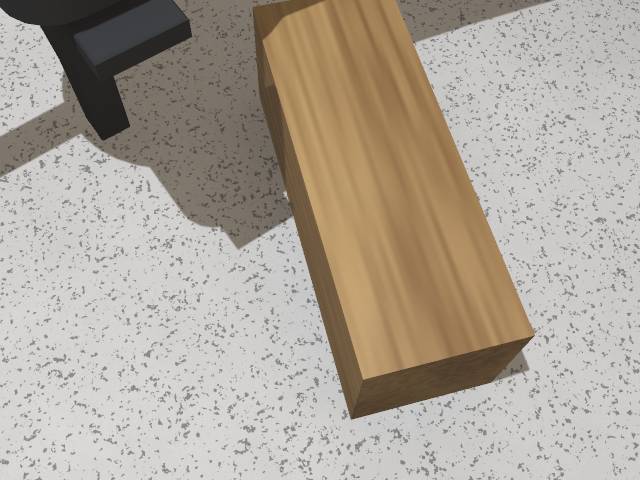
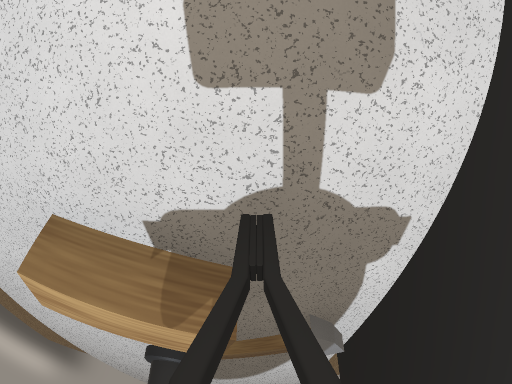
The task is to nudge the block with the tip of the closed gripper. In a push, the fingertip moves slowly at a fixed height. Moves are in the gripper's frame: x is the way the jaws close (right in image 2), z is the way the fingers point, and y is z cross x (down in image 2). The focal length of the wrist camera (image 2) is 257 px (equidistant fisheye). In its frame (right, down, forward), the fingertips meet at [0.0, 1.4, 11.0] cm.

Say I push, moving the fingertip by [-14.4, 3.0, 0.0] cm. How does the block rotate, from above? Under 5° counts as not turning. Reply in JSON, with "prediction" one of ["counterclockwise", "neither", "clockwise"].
{"prediction": "counterclockwise"}

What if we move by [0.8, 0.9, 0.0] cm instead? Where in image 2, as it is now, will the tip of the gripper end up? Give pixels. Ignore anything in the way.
[275, 236]

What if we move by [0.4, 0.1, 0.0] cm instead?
[265, 224]
